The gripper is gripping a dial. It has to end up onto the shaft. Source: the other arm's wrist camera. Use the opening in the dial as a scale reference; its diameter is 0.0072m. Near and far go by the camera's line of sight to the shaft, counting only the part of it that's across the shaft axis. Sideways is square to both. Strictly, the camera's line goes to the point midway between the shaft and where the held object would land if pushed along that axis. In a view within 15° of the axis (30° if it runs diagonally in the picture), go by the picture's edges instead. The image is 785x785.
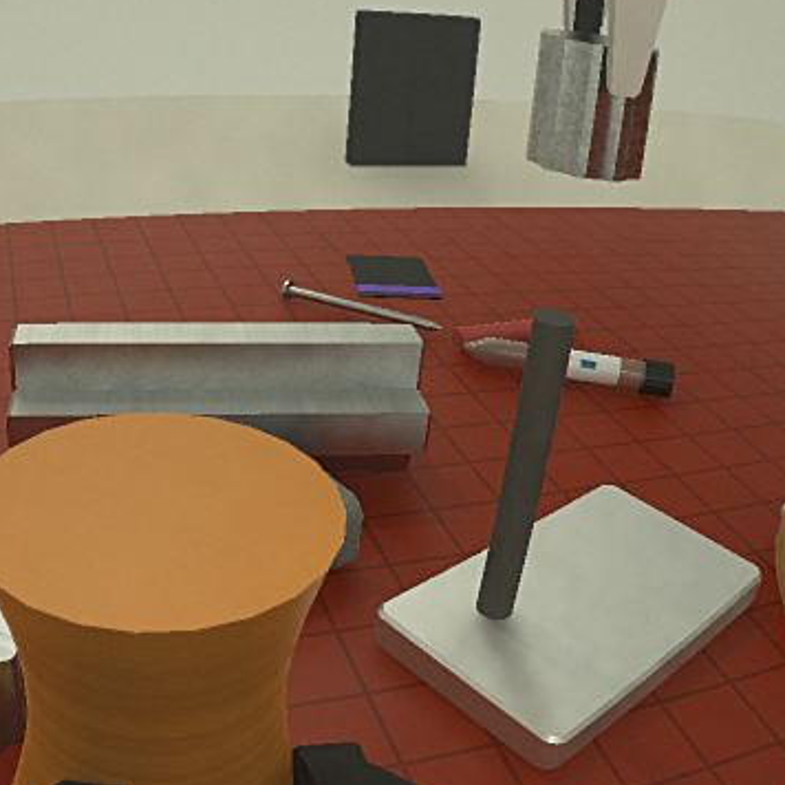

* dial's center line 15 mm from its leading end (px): [597, 65]
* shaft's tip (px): [555, 317]
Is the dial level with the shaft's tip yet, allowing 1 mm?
no
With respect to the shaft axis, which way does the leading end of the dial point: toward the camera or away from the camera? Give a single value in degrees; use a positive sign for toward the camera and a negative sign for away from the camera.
0
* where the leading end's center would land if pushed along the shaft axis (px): [557, 320]
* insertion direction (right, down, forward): [-0.04, 0.89, 0.46]
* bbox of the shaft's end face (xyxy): [533, 308, 576, 326]
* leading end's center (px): [583, 165]
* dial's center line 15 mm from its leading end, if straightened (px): [597, 65]
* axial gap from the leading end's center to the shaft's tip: 2.5 cm
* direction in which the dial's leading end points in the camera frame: [-0.04, 0.89, 0.46]
